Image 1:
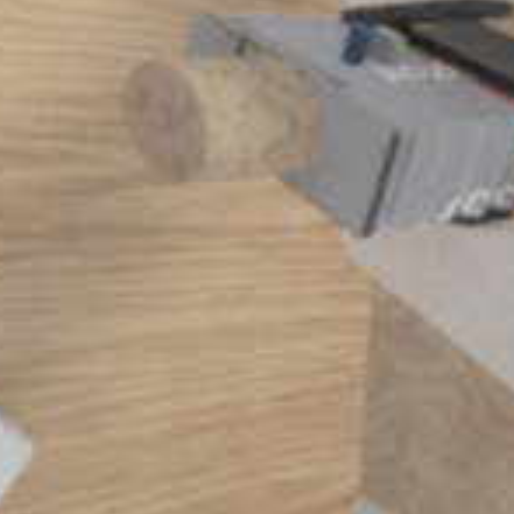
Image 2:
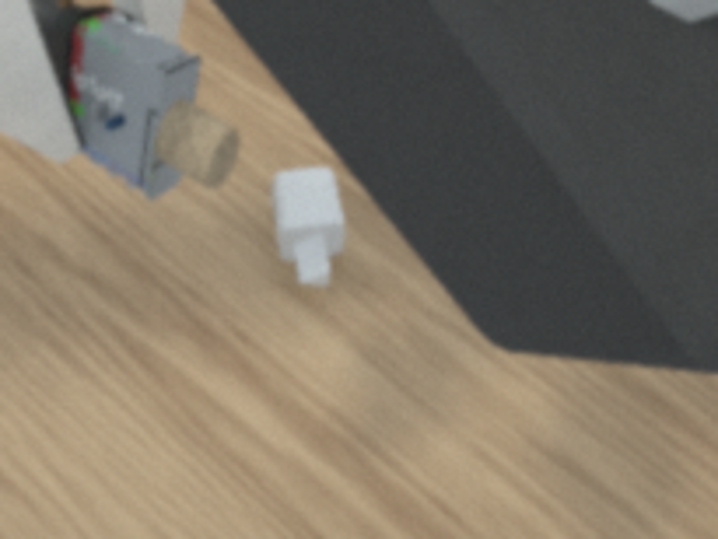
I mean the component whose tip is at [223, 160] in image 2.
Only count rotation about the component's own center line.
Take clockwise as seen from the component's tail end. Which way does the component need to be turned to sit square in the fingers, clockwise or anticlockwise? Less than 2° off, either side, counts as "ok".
Clockwise

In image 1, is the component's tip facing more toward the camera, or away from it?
Toward
